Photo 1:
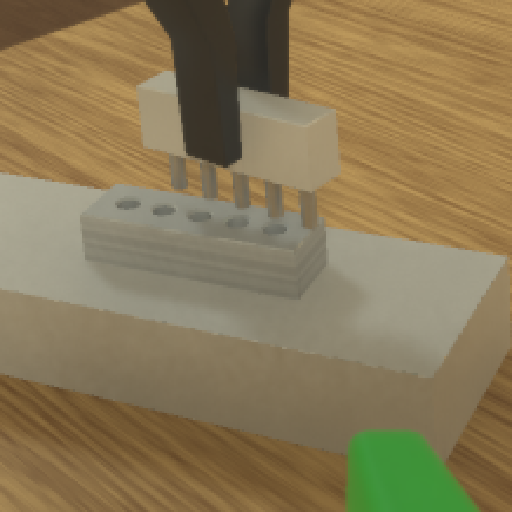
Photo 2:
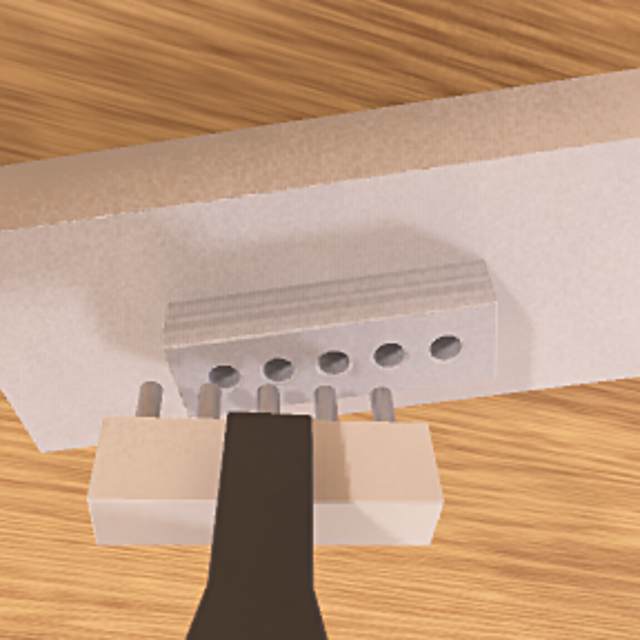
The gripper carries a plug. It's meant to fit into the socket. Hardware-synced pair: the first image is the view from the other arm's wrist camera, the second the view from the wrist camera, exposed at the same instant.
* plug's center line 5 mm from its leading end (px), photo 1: (240, 181)
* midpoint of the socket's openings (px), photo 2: (334, 364)
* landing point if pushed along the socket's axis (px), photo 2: (268, 373)
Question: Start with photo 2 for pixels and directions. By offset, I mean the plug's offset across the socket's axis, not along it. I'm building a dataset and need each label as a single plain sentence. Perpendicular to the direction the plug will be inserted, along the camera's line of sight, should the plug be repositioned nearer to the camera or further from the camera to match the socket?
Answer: It should be repositioned nearer to the camera.
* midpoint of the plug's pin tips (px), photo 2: (268, 392)
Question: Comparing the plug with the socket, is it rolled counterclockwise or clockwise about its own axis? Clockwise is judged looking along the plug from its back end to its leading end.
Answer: clockwise
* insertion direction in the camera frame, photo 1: [0.09, 0.95, 0.31]
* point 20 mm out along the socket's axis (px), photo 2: (341, 474)
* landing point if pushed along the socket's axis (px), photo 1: (244, 222)
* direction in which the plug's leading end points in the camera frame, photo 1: [0.10, 0.95, 0.29]
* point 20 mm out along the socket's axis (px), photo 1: (191, 120)
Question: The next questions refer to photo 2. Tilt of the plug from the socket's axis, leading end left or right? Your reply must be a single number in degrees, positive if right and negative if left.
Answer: -1.1
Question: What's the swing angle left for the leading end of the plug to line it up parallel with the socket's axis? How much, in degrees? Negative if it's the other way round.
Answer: -1.1
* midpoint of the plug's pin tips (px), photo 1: (242, 204)
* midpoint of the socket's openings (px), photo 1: (200, 215)
